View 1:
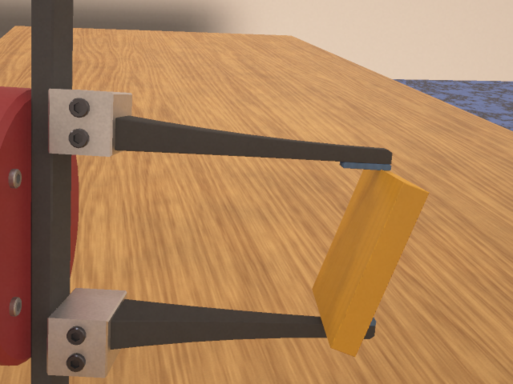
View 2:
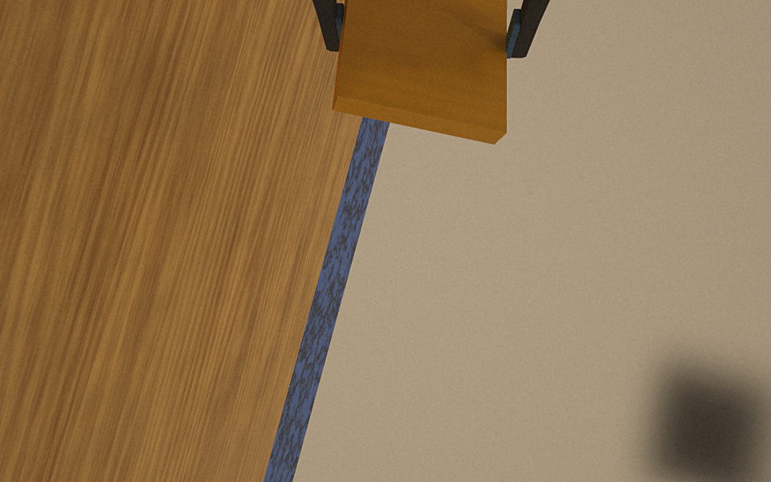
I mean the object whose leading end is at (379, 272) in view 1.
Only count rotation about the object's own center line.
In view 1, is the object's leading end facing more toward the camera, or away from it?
Toward

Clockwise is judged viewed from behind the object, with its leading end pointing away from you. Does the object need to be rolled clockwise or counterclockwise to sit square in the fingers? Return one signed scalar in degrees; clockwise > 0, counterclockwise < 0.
18
